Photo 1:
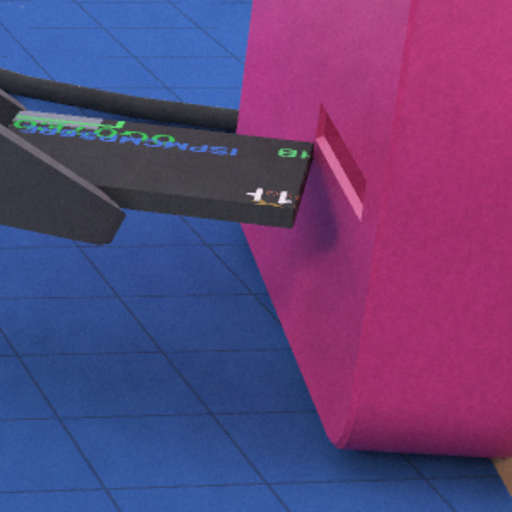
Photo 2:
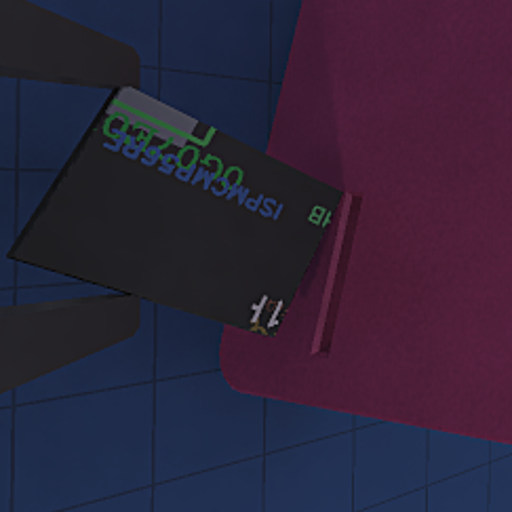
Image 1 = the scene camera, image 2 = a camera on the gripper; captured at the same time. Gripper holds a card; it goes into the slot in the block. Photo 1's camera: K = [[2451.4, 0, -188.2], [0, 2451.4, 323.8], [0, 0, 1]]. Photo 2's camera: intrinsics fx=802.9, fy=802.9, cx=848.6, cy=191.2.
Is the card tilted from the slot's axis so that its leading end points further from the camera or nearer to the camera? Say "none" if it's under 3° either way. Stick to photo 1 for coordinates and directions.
Nearer
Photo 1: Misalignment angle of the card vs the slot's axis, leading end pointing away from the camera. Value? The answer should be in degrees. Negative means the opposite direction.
-14
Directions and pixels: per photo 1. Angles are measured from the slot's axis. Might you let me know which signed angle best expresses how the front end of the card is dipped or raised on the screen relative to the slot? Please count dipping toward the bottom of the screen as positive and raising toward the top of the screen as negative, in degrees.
+3°
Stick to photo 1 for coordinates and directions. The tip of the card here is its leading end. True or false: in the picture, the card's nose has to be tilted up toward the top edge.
True
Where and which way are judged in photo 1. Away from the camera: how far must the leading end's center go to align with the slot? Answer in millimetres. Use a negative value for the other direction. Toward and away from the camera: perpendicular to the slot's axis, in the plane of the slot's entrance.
-2.0
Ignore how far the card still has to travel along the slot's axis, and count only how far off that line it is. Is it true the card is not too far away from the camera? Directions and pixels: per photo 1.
No
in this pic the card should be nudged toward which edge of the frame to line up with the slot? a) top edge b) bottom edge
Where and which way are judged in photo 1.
a
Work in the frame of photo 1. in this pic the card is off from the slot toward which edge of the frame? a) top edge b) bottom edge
b
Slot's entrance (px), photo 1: (339, 158)
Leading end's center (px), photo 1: (304, 184)
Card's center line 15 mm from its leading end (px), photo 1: (158, 167)
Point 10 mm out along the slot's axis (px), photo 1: (241, 153)
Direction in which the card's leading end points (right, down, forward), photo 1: [0.96, 0.13, -0.23]
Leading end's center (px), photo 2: (306, 262)
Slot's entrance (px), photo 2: (337, 272)
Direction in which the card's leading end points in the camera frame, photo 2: [0.37, 0.44, 0.82]
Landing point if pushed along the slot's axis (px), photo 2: (325, 264)
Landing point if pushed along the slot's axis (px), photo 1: (333, 185)
